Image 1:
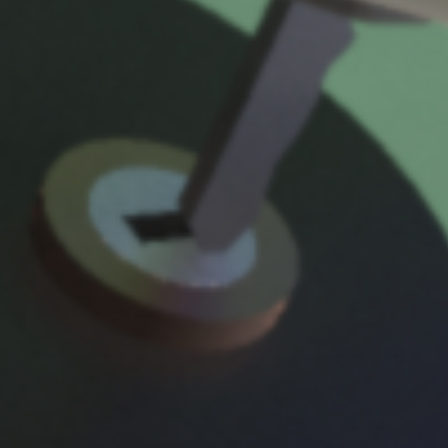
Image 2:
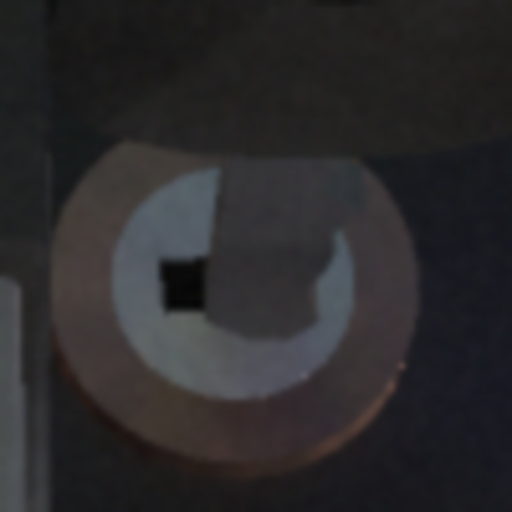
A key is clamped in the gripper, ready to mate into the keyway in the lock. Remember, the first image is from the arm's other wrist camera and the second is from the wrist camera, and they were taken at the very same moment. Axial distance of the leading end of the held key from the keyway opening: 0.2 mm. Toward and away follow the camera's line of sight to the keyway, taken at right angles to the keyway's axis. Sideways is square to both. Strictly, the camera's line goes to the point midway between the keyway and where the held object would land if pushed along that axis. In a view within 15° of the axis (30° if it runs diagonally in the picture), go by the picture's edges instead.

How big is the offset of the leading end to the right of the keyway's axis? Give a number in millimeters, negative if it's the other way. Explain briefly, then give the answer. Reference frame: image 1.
Leading end at (207, 242), keyway at (173, 225)
Gap along the axis ≈ 0.2 mm
Pushed straight in, it lands at (207, 244)
Its miss has a component of 38.7 px right
Scale that way ≈ 13.73 px/mm
Offset = 38.7 / 13.73 = 2.8 mm
So: +2.8
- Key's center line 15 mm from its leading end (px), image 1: (286, 79)
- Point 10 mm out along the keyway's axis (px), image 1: (224, 119)
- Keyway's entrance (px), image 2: (232, 281)
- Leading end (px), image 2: (268, 319)
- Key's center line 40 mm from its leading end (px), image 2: (328, 12)
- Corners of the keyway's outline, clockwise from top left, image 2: (157, 260), (301, 249), (308, 303), (163, 314)
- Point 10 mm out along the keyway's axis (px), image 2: (245, 217)
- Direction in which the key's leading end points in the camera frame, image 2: [0.01, 0.40, 0.91]
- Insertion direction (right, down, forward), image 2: [0.00, 0.40, 0.92]
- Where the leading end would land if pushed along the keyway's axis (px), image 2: (268, 320)
